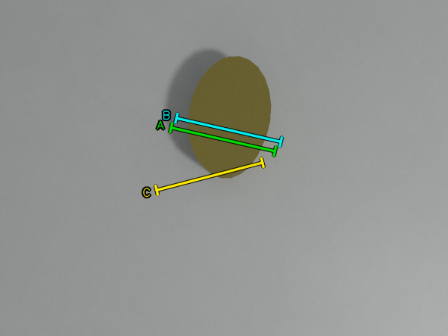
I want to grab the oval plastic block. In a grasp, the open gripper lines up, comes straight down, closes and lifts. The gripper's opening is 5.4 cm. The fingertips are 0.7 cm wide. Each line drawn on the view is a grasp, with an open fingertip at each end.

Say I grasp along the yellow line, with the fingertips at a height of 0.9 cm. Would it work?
No.
